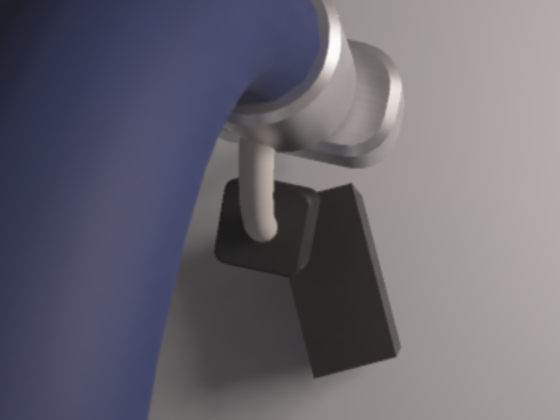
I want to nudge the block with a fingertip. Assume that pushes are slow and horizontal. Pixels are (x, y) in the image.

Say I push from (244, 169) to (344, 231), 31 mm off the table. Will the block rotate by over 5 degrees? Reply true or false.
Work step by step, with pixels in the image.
In the image, it goes mostly right.
The center of mass is at (339, 280).
The push's line passes above the center of mass.
Pushing right, above the center of mass, turns it clockwise.
Answer: true
